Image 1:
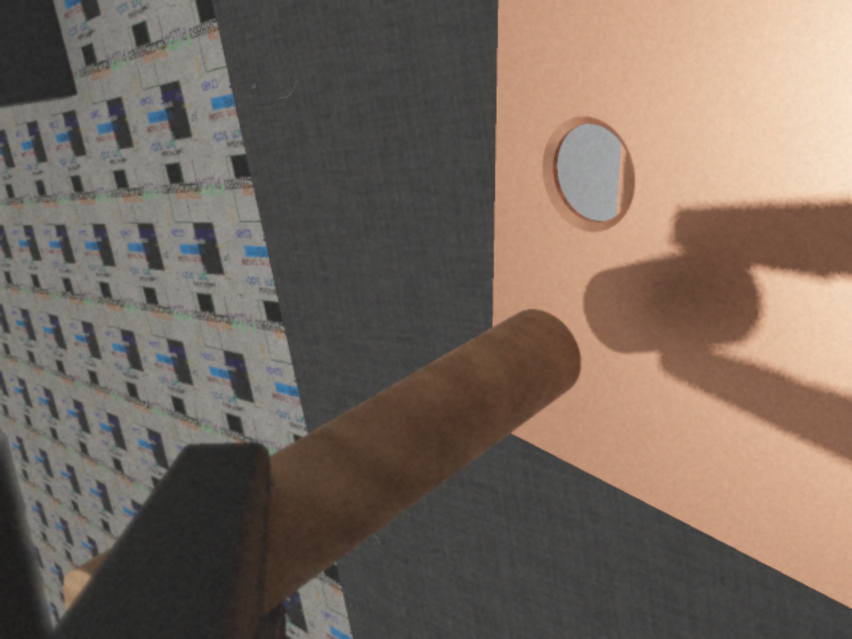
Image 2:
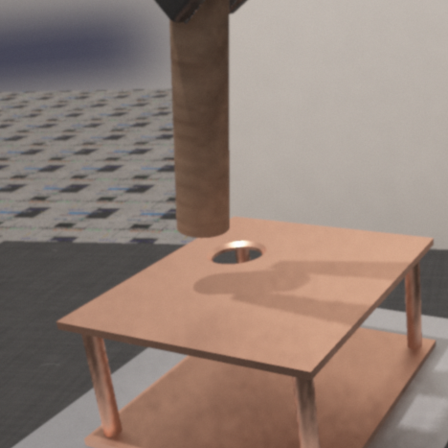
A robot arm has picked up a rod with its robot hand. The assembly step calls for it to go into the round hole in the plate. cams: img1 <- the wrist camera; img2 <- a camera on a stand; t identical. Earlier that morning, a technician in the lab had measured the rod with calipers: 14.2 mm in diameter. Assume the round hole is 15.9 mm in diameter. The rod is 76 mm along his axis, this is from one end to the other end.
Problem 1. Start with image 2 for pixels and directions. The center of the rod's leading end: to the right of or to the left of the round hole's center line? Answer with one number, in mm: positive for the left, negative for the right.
8

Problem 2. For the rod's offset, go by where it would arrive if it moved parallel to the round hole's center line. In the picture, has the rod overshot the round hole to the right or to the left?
It has overshot to the left.

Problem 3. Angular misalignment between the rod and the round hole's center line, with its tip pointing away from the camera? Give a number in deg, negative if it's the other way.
5

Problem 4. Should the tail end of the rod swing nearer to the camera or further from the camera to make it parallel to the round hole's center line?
Further

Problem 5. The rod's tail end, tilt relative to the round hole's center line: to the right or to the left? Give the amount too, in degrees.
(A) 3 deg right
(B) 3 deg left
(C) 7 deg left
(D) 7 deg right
D

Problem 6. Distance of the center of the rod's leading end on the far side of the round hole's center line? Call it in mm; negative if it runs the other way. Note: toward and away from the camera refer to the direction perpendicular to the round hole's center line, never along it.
-23

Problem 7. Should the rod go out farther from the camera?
Yes
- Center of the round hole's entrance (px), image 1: (586, 175)
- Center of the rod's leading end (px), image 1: (540, 352)
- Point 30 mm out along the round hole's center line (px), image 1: (451, 216)
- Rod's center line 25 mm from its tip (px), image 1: (439, 419)
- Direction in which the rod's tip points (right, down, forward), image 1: [0.63, -0.33, 0.70]
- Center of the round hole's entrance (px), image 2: (236, 252)
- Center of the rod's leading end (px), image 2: (203, 227)
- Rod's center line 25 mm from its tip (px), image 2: (201, 139)
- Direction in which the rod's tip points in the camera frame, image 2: [-0.08, 0.90, 0.42]
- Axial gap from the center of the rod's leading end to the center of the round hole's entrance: 18 mm
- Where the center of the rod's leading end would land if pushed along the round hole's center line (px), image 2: (211, 285)
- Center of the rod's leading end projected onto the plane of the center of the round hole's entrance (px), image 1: (611, 319)
